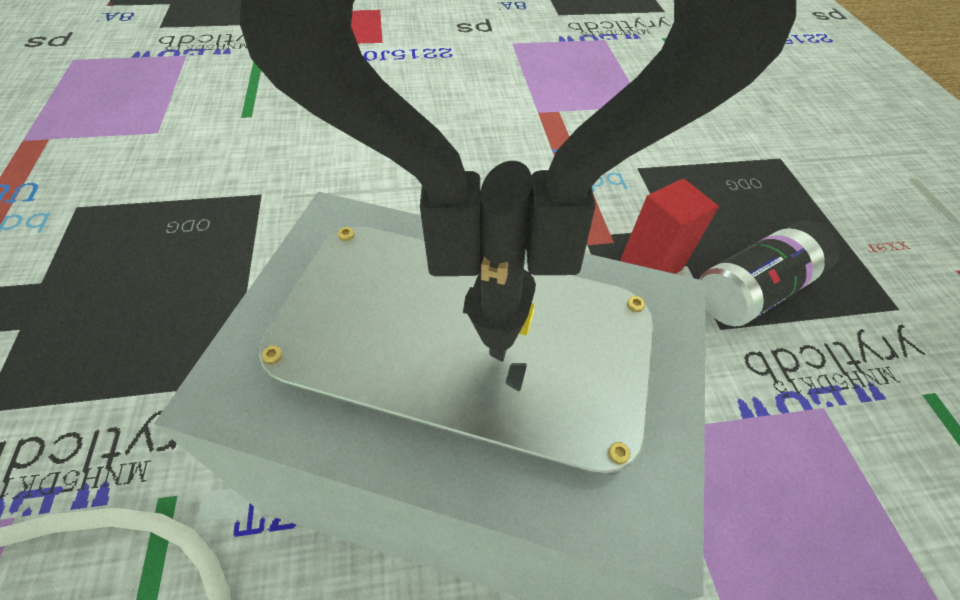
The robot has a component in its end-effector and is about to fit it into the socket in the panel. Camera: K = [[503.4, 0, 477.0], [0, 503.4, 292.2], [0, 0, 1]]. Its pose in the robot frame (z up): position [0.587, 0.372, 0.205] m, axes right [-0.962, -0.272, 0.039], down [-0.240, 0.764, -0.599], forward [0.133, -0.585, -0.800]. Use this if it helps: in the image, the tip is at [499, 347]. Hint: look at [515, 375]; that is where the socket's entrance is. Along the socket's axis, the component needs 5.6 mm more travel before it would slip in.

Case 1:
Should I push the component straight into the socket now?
Not yet. Swing the component's upper end 3° to the right, pivoting on its tip. Move the component 5 mm to the right and 4 mm nearer to the camera. Then slide it straight in.
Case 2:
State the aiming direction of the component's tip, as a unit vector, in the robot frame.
[-0.05, 0.00, -1.00]
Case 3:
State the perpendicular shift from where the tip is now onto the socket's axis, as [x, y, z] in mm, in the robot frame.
[-5.4, 3.2, 0.0]
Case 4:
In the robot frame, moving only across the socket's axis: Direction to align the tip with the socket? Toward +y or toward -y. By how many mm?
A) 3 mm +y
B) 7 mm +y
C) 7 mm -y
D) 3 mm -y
A
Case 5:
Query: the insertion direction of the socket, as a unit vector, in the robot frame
[0.00, 0.00, -1.00]
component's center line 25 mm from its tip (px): [502, 283]
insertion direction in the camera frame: [-0.04, 0.60, 0.80]
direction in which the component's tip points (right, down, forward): [0.01, 0.61, 0.79]
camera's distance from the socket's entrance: 12.7 cm
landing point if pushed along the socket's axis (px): [497, 358]
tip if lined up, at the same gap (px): [518, 364]
